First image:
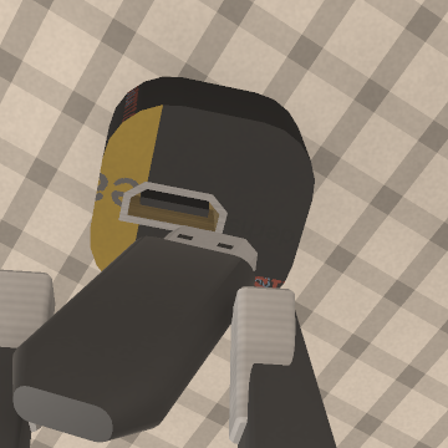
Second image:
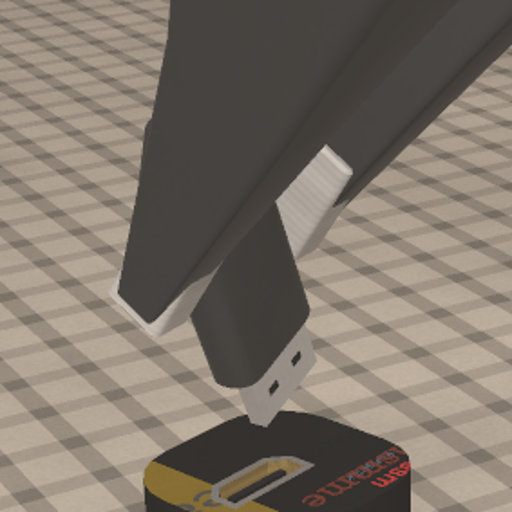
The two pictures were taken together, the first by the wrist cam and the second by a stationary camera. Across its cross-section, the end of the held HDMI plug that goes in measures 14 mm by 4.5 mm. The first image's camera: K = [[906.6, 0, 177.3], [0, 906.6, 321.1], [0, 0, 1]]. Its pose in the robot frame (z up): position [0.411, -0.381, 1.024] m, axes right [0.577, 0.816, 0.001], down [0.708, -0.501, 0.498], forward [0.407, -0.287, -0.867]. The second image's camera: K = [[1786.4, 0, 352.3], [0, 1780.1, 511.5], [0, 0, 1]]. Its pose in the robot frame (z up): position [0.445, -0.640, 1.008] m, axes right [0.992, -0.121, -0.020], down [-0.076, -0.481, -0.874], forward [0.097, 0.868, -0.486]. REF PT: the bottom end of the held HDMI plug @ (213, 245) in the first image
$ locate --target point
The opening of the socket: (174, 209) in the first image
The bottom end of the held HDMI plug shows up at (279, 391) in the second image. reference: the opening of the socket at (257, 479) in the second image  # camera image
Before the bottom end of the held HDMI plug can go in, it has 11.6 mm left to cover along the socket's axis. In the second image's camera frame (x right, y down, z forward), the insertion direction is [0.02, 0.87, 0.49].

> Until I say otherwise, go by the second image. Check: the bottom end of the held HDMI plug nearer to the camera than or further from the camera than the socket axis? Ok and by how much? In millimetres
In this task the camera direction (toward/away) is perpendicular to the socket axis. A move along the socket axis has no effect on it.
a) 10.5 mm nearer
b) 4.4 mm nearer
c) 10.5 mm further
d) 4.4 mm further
d

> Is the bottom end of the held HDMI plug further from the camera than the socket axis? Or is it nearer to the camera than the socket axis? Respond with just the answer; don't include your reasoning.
further

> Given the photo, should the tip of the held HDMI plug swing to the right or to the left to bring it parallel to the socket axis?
left

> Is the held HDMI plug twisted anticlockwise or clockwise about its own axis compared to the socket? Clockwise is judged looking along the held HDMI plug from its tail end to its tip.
anticlockwise

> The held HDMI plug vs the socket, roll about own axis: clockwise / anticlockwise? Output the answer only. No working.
anticlockwise

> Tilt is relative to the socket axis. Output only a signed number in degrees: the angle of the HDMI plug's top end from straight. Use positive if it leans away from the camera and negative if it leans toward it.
-17

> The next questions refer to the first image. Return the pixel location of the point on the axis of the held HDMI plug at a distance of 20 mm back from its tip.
(163, 300)

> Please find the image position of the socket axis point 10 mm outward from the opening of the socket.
(174, 235)

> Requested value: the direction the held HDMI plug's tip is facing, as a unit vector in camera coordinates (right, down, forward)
[0.36, -0.43, 0.83]

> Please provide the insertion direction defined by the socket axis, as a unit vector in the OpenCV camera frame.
[0.00, -0.50, 0.87]

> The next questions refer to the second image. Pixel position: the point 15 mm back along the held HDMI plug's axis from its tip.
(252, 313)

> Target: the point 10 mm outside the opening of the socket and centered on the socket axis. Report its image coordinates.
(253, 416)

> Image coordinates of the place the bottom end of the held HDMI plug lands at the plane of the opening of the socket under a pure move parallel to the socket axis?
(282, 463)

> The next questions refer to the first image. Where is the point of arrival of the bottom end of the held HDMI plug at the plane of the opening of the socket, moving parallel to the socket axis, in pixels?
(210, 214)

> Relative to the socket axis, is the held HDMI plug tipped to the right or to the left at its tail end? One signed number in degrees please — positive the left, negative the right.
21
